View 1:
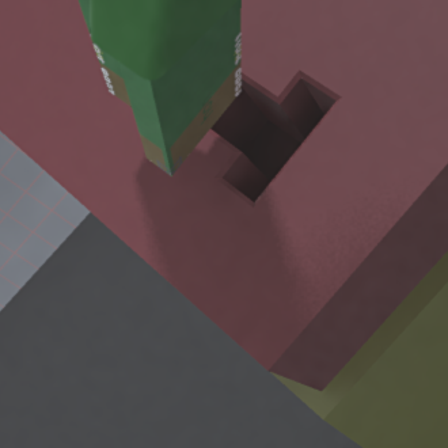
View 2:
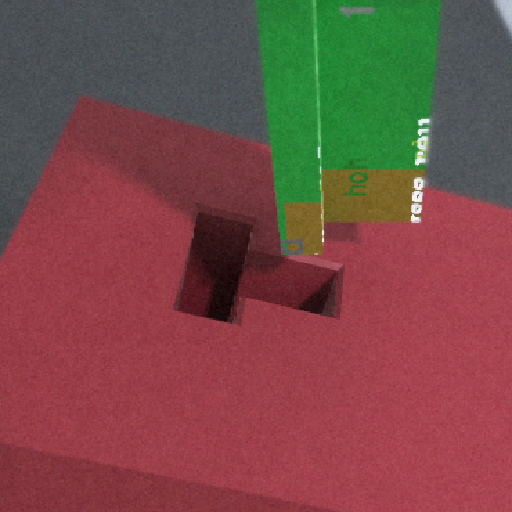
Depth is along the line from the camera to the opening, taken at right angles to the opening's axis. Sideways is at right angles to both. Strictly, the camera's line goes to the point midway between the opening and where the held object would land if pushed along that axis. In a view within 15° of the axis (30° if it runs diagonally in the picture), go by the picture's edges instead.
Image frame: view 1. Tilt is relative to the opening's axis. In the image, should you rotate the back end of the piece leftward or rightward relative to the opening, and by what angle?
Leftward, 15°

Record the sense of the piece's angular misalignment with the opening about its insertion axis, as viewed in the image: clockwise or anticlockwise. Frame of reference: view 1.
anticlockwise

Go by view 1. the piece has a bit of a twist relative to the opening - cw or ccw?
ccw

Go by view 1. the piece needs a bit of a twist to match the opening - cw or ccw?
cw

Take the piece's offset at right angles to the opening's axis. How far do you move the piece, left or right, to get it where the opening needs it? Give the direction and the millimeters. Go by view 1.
5.1 mm right

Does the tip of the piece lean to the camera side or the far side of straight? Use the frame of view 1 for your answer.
It leans to the far side, by 13°.

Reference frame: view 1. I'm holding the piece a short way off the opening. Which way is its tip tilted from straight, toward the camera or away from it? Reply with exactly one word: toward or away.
away

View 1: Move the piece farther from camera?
No

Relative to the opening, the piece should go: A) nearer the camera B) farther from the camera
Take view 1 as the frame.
A

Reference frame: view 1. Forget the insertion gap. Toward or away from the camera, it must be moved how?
Toward the camera
